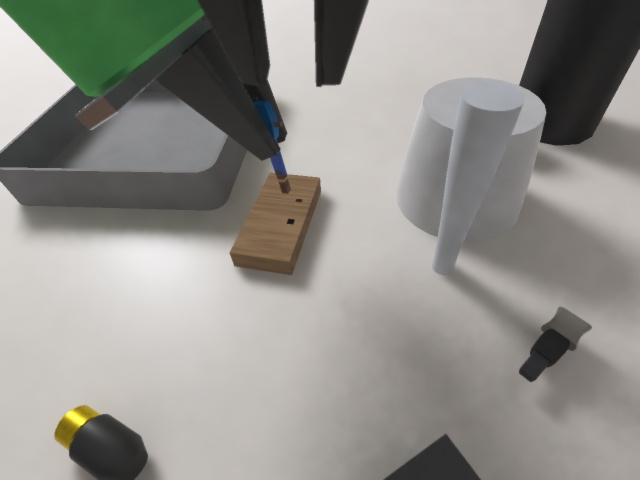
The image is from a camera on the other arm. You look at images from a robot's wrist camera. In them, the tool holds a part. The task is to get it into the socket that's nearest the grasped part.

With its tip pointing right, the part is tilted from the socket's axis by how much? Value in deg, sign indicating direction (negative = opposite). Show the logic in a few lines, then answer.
Tip at (286, 191)
30 mm back along its center line: (271, 141)
If it were straight, that would be at (279, 144)
The difference has a component of 7.3 px left
At about 2.04 px/mm, that's 7.3 / 2.04 = 3.6 mm
Its top leans asin(3.6 / 30) = 7° that way, so its tip points right
So: 7
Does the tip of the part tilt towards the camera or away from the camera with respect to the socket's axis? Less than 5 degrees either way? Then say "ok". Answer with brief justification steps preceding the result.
If it were straight, the part would be seen about 50° from end-on
It's seen about 60° from end-on
Its top leans 60 - 50 = 10° away from the camera, so its tip points towards the camera
So: Towards
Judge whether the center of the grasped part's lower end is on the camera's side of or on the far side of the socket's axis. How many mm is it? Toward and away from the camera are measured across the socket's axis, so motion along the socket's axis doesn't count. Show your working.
Tip at (286, 191), socket at (290, 221)
Gap along the axis ≈ 27.6 mm
Pushed straight in, it lands at (292, 226)
Its miss has a component of 5.5 px towards the camera
Scale that way ≈ 1.17 px/mm
Offset = 5.5 / 1.17 = 4.7 mm
So: Camera's side, 4.7 mm
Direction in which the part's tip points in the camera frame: [0.20, 0.75, 0.63]
